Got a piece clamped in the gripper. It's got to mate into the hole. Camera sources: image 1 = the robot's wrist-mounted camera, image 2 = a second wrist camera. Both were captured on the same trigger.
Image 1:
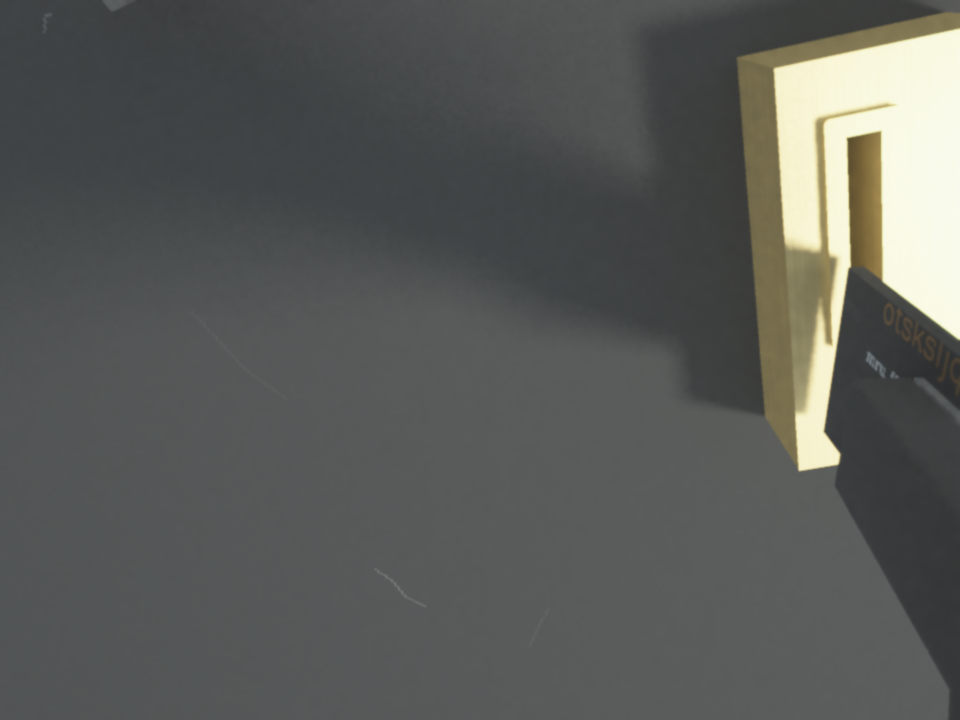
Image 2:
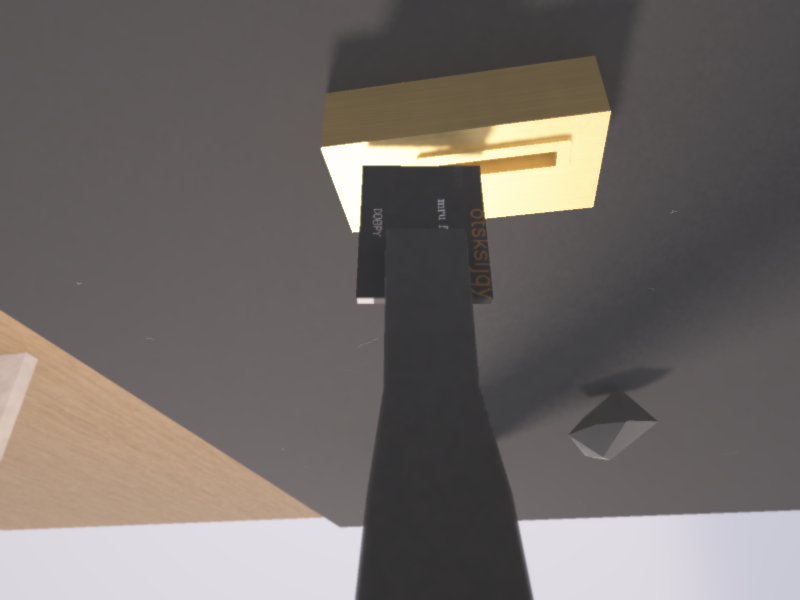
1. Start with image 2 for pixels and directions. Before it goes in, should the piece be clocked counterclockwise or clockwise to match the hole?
counterclockwise
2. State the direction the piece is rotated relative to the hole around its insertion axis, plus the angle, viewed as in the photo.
clockwise, 10°
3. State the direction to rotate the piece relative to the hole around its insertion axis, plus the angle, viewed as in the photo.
counterclockwise, 10°
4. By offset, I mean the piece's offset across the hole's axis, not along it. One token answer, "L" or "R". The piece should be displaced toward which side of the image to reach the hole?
R
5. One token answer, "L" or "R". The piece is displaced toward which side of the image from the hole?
L
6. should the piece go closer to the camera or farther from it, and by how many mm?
farther from the camera, 4.0 mm
